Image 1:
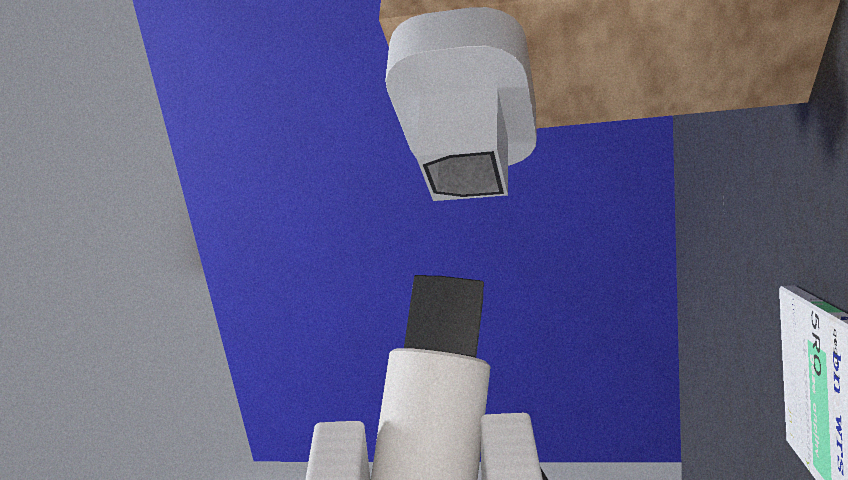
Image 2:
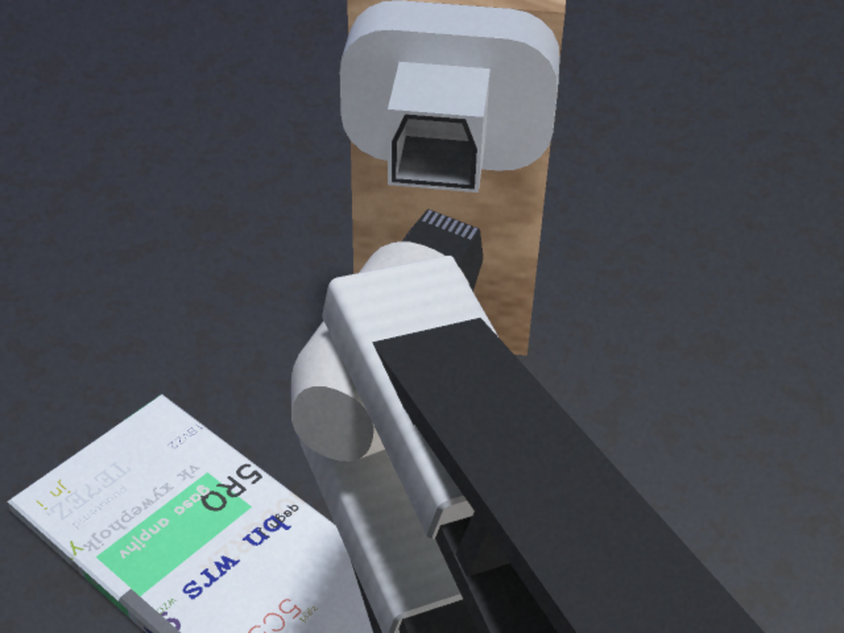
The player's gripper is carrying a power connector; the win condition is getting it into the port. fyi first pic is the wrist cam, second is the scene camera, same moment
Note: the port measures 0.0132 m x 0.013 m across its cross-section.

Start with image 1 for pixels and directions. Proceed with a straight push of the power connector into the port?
No. Tilt the power connector's rear end 5.0° to the right and 14.5° toward the viewer, pivoting on its tip. Roll it 10.0° anticlockwise, as seen from its rear end. Shift the power connector 1.7 mm to the right and 4.5 mm away from the viewer. Then push it straight in.
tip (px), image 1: [449, 284]
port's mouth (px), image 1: [463, 176]
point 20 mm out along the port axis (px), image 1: [460, 262]
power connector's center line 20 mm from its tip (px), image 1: [435, 394]
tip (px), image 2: [445, 249]
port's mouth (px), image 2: [434, 151]
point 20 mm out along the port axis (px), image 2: [421, 222]
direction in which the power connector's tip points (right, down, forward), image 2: [0.33, -0.53, 0.78]
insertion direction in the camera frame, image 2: [0.11, -0.68, 0.73]
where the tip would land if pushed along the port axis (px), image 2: [461, 150]
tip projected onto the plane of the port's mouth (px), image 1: [455, 163]
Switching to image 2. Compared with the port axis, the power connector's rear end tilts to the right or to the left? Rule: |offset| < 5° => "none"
left
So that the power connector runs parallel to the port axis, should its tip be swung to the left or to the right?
left
